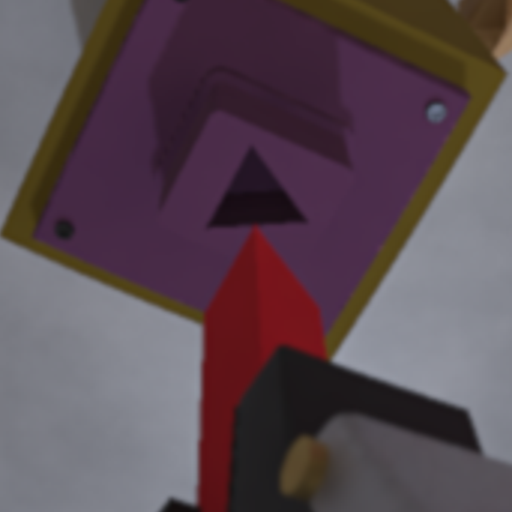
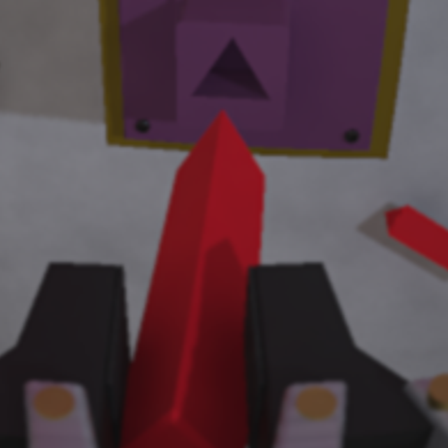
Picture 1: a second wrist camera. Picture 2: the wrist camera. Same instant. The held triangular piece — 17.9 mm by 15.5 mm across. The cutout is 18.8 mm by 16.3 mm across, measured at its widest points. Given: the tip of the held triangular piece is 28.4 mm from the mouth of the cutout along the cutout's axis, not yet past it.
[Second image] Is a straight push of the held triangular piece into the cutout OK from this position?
Yes. It's lined up and straight, so slide it straight in.
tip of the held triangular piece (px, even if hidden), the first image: [259, 280]
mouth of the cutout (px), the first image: [255, 199]
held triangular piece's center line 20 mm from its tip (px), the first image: [263, 354]
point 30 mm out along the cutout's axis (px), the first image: [259, 286]
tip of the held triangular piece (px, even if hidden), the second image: [221, 149]
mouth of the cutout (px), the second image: [231, 78]
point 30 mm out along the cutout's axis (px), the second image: [221, 154]
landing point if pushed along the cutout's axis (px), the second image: [230, 78]
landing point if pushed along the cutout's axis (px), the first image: [255, 198]
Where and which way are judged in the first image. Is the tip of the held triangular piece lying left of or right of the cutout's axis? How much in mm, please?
right, 0.1 mm
